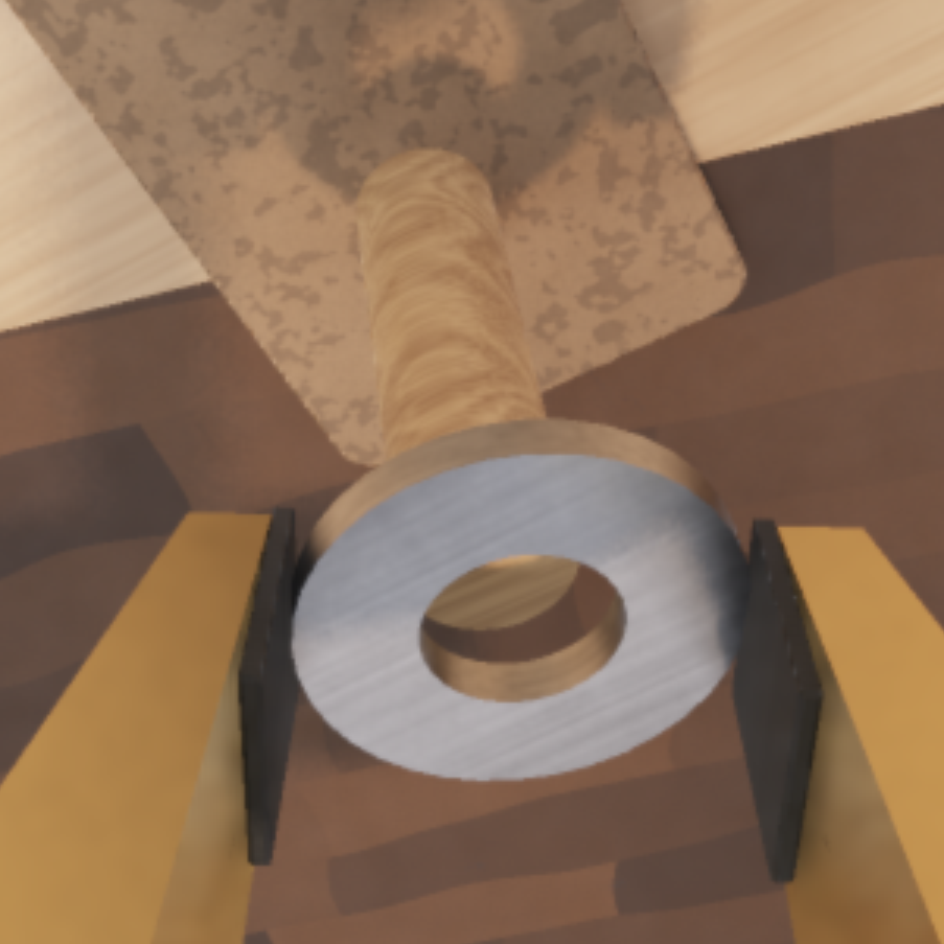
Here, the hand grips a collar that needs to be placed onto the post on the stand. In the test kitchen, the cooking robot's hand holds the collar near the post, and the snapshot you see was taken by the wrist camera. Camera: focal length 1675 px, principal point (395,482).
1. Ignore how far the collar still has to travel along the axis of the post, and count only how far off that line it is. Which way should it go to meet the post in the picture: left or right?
Left

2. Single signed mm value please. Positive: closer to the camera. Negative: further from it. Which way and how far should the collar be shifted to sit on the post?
-5

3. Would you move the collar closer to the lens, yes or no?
No
